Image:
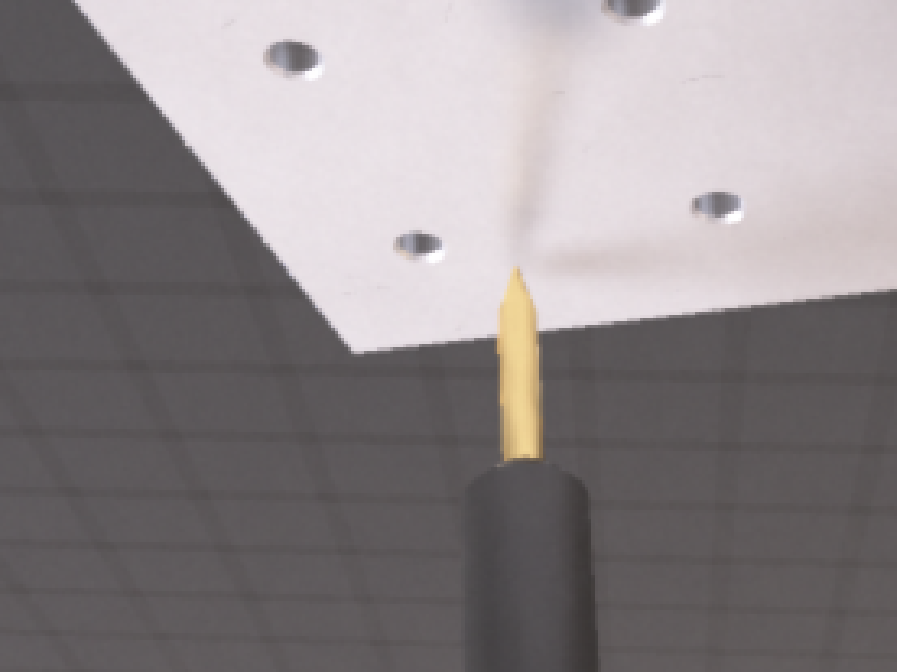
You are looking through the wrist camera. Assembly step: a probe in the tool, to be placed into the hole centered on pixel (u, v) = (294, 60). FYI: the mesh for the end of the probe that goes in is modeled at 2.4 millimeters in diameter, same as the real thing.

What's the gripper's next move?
Swing the probe's tail end 4° to the left and 10° further from the camera, pivoting on its tip. Shift the probe 14.0 mm to the left and 18.6 mm nearer to the camera. Then guide it straight in.
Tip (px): [516, 268]
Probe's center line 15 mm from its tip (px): [523, 459]
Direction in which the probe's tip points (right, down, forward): [-0.04, -0.86, 0.51]
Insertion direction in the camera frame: [0.05, -0.93, 0.35]
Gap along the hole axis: 0.2 mm
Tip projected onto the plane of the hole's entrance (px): [516, 266]
